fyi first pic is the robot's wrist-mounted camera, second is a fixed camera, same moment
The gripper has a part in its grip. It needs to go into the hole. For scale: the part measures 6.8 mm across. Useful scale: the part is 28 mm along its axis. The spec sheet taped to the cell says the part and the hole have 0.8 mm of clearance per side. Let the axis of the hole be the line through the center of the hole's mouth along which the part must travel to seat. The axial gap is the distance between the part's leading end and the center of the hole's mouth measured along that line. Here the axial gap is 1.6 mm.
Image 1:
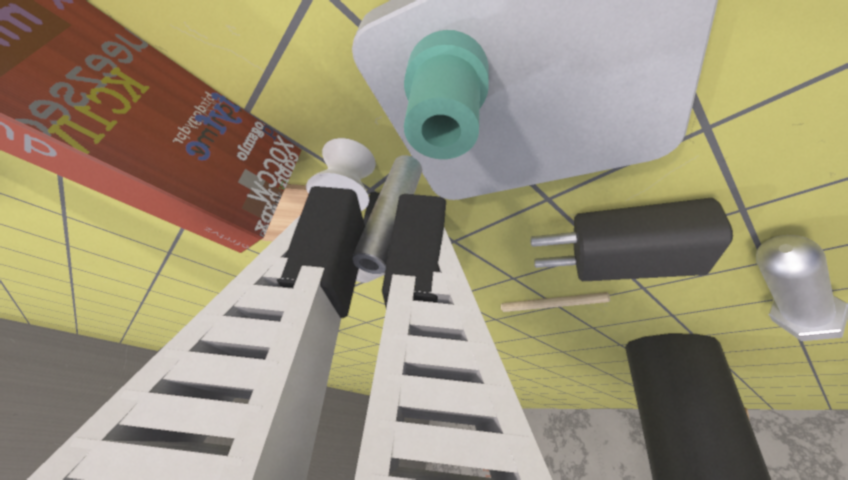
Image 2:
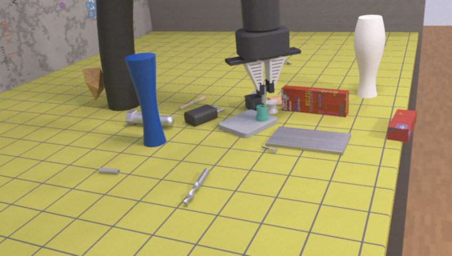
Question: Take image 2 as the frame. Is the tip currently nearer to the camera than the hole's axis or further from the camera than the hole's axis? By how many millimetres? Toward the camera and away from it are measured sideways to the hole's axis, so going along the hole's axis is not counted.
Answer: 11.6 mm further

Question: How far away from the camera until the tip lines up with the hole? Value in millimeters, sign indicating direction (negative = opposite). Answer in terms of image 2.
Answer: -11.6

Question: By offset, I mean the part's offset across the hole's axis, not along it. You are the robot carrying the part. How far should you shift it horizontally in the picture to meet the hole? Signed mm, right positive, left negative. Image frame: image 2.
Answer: -3.0 mm

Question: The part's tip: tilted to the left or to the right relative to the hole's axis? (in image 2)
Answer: Left

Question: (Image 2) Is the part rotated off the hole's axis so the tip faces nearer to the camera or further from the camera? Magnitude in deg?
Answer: 1° further
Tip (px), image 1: (408, 167)
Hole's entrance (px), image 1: (441, 131)
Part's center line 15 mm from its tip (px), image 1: (389, 214)
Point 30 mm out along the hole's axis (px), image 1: (427, 254)
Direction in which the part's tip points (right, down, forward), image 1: [0.23, -0.78, 0.58]
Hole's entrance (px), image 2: (261, 106)
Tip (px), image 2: (263, 102)
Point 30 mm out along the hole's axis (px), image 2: (260, 87)
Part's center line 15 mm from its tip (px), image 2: (264, 93)
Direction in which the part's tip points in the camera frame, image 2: [-0.07, 0.90, 0.42]
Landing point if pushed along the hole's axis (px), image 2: (263, 103)
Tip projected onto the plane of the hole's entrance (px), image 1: (409, 162)
